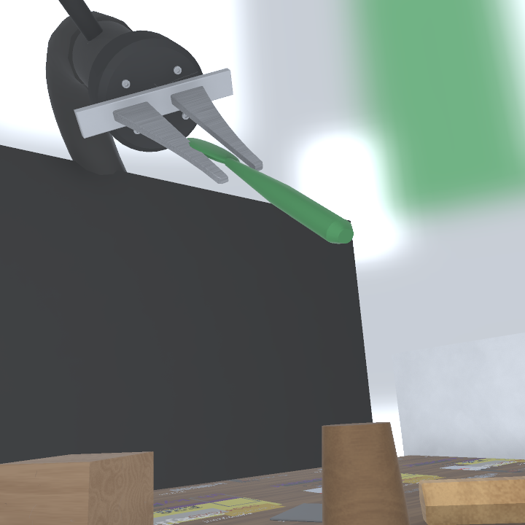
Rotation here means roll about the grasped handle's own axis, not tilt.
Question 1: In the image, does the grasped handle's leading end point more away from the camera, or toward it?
toward

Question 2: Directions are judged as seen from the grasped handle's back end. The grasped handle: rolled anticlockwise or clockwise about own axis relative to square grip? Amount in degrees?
30 degrees anticlockwise
